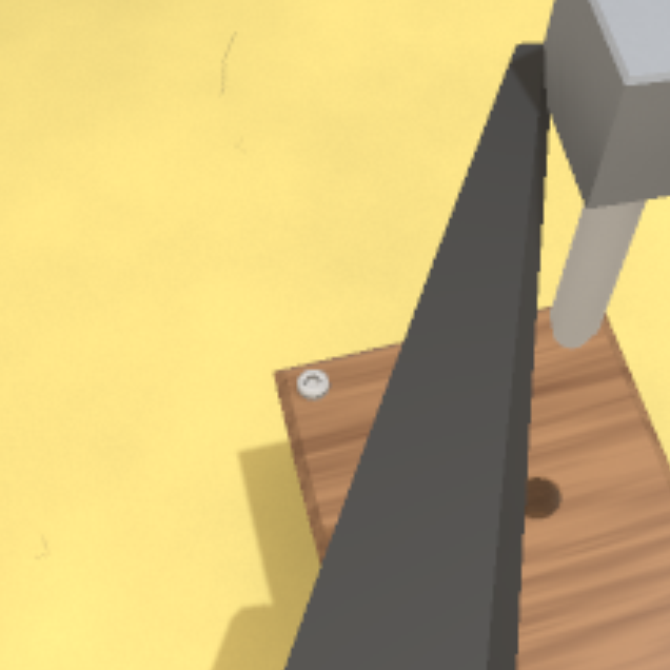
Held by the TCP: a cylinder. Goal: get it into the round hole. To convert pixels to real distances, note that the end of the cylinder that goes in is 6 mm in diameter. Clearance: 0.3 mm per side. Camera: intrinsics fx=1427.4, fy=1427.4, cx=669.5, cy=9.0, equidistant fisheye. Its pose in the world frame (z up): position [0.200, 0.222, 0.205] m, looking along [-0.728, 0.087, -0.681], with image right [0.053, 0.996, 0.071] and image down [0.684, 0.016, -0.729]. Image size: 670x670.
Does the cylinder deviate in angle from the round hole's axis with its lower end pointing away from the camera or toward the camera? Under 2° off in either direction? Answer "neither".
away
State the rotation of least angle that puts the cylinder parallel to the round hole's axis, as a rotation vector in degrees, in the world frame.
[9, -3, 0]
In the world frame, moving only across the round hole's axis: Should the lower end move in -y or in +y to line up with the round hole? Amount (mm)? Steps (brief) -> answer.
Move right ≈ -4.0 mm, along [0.01, 1.00, 0.00]
Move away from the camera ≈ -0.1 mm, along [-1.00, 0.01, 0.00]
y: -4.0 × 1.0 + -0.1 × 0.01 = -4.0 mm
Answer: -y, 4.0 mm
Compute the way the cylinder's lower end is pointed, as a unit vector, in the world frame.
[-0.04, -0.16, -0.99]
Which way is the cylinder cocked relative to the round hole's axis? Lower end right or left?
left
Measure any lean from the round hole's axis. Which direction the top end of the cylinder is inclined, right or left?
It is inclined to the right.
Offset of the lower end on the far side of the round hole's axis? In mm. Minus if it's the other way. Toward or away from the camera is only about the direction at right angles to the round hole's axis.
+0.1
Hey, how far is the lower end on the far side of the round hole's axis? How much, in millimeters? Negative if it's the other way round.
+0.1
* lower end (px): (570, 333)
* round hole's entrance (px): (536, 497)
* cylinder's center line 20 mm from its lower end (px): (603, 236)
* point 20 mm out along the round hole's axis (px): (536, 426)
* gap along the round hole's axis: 41.8 mm
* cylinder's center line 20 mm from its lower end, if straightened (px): (573, 228)
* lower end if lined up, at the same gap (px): (535, 333)
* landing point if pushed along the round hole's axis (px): (565, 497)
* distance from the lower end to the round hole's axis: 4.0 mm
